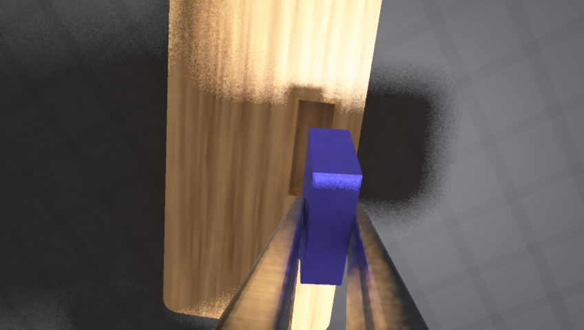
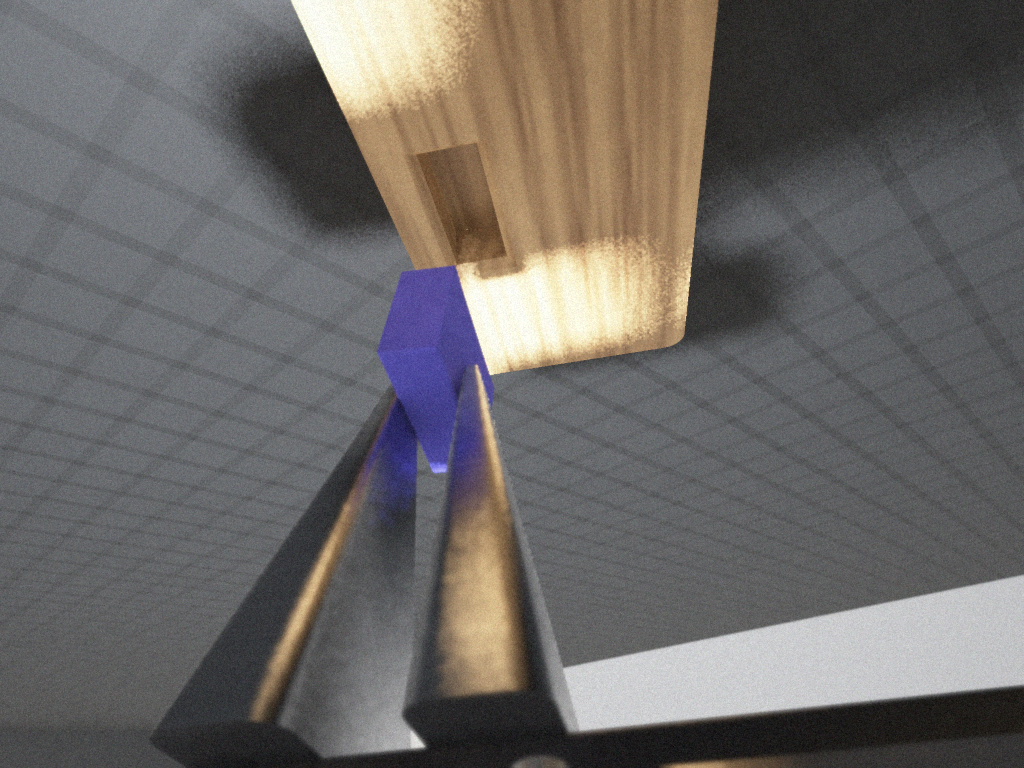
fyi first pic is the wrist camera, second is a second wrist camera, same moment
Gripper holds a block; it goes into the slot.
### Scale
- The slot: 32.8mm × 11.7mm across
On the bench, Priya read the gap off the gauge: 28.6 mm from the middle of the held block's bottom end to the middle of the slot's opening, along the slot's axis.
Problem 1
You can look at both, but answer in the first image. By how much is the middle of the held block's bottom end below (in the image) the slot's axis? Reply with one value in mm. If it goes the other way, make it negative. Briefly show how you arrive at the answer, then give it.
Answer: Leading end at (322, 181), slot at (310, 152)
Gap along the axis ≈ 28.6 mm
Pushed straight in, it lands at (322, 154)
Its miss has a component of 1.4 px down in the image
Scale that way ≈ 2.97 px/mm
Offset = 1.4 / 2.97 = 0.5 mm
=> +0.5
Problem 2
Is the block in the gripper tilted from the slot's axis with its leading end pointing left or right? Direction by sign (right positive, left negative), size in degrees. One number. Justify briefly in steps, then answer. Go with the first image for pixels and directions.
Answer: Leading end at (322, 181)
20 mm back along its center line: (328, 233)
If it were straight, that would be at (321, 211)
The difference has a component of 7.9 px right
At about 4.75 px/mm, that's 7.9 / 4.75 = 1.7 mm
Its rear end leans asin(1.7 / 20) = 5° that way, so its leading end points left
=> -5
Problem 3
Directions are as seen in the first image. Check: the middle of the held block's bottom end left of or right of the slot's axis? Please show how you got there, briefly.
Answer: Leading end at (322, 181), slot at (310, 152)
Gap along the axis ≈ 28.6 mm
Pushed straight in, it lands at (322, 154)
Its miss has a component of 12.4 px right
Scale that way ≈ 3.07 px/mm
Offset = 12.4 / 3.07 = 4.0 mm
=> Right
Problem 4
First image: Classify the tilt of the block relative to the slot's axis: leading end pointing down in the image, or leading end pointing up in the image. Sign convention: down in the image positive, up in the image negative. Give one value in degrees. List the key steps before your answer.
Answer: Leading end at (322, 181)
20 mm back along its center line: (328, 233)
If it were straight, that would be at (321, 211)
The difference has a component of 23.0 px down in the image
At about 4.36 px/mm, that's 23.0 / 4.36 = 5.3 mm
Its rear end leans asin(5.3 / 20) = 15° that way, so its leading end points up in the image
=> -15
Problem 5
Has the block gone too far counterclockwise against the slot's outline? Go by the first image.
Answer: Yes
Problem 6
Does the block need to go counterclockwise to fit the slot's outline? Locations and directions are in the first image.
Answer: No
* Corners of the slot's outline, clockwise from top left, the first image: (298, 100), (335, 104), (321, 201), (287, 196)
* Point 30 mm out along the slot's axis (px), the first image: (306, 181)
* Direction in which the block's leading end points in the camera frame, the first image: [0.00, -0.52, 0.86]
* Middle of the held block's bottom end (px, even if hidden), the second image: (452, 333)
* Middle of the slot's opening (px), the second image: (466, 216)
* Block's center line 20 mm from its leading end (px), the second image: (435, 413)
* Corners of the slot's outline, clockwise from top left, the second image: (416, 161), (477, 149), (507, 262), (457, 271)
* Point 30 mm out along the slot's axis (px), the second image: (473, 336)
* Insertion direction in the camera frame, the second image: [-0.08, -0.86, 0.50]
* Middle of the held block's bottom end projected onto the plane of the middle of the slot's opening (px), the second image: (447, 220)
